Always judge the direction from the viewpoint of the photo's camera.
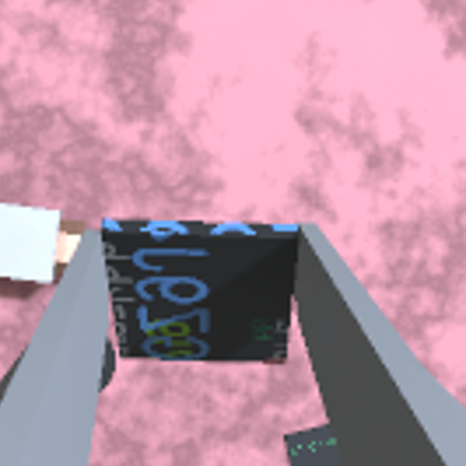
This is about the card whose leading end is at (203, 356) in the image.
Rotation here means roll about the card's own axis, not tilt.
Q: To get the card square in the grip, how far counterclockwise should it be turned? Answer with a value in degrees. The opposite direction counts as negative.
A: 5.0
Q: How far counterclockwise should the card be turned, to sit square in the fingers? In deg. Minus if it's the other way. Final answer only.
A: 5.0
